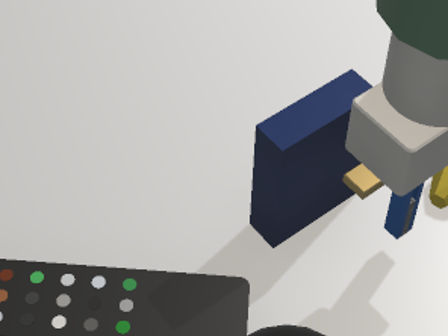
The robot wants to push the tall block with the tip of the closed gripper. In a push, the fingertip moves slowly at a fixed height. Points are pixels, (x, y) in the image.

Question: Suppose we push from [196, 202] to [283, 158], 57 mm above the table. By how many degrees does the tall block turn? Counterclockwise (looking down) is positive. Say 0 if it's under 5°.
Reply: 0
